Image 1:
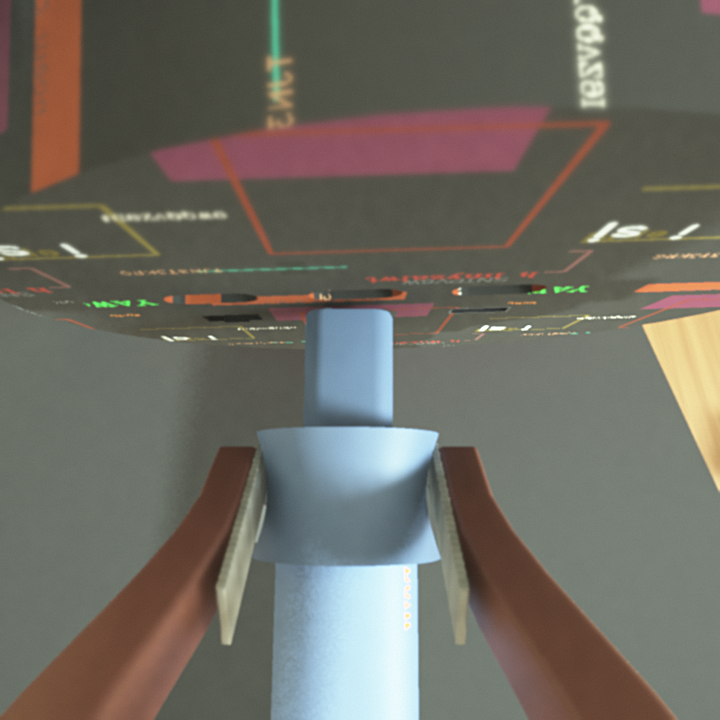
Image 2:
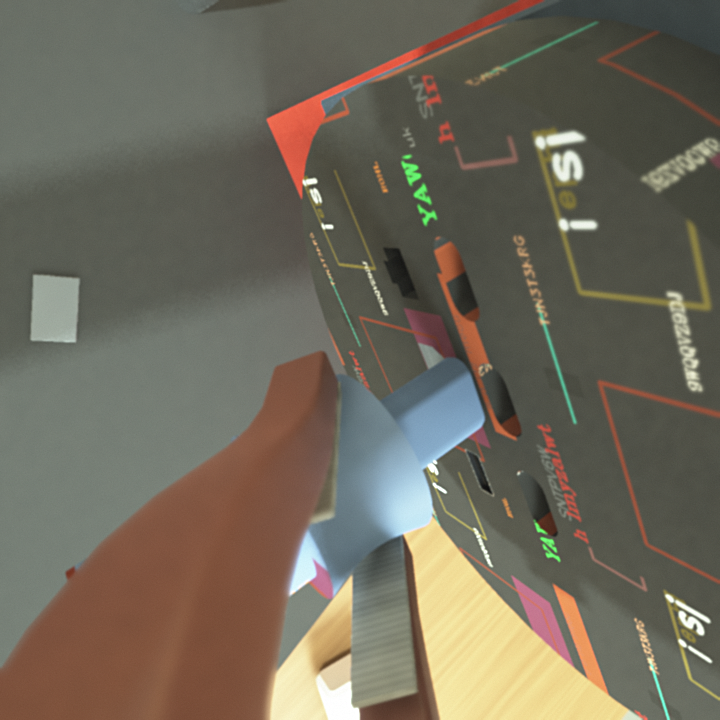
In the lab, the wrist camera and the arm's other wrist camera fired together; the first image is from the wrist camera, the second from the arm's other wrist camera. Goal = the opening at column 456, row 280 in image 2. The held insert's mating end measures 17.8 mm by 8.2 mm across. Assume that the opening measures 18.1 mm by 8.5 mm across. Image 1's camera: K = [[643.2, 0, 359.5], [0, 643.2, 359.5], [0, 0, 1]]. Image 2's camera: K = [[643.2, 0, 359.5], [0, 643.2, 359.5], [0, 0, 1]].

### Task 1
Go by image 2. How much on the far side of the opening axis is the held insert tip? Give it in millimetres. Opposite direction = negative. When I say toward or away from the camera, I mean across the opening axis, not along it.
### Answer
19.2
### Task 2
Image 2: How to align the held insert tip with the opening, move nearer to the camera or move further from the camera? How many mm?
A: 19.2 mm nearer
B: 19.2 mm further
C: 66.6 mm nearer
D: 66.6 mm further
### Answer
A
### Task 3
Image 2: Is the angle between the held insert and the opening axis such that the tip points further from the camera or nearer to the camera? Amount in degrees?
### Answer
5° further
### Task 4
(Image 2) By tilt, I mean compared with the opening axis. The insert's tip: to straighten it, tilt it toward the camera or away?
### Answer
Toward, by 5°.
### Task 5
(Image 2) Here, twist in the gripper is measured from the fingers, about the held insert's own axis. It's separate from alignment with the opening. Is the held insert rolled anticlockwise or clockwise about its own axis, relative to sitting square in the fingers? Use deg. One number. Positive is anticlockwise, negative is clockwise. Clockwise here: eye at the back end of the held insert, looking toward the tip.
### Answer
0
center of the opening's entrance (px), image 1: (211, 299)
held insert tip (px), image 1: (349, 313)
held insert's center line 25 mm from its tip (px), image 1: (347, 435)
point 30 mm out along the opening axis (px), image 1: (212, 456)
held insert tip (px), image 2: (465, 391)
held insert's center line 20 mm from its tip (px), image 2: (394, 439)
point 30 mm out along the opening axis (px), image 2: (326, 358)
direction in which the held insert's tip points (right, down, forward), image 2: [0.79, -0.47, 0.40]
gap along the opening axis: 2.2 mm
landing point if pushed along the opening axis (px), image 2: (473, 386)
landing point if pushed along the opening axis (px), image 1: (348, 303)
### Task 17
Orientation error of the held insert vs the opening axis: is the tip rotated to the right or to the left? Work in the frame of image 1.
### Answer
right
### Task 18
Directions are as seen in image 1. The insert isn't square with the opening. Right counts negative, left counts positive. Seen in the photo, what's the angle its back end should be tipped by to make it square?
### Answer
-3°
